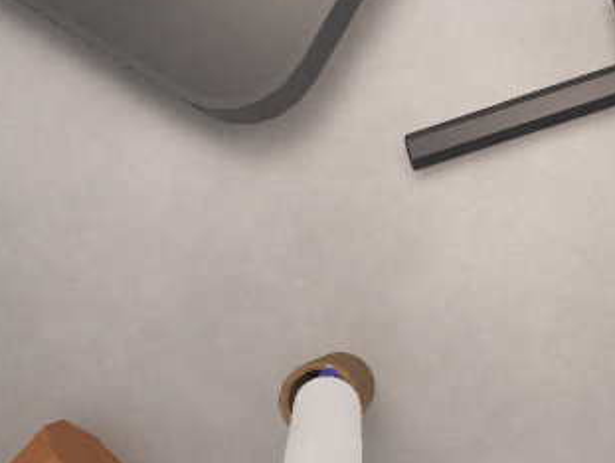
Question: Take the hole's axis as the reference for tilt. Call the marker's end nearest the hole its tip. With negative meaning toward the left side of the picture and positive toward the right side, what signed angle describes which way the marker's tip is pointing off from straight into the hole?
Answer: -7°
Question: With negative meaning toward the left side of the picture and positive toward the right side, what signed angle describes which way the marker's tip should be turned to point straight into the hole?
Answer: +7°
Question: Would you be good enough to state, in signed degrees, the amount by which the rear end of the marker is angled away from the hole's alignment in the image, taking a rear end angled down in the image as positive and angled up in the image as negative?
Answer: +12°
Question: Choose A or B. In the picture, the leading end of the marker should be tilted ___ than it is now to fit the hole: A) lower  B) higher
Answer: A
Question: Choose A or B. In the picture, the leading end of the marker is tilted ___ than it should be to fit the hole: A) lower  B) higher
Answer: B
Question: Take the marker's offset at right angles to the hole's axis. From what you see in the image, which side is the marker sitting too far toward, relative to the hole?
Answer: The right
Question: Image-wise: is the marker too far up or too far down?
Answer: Too far up
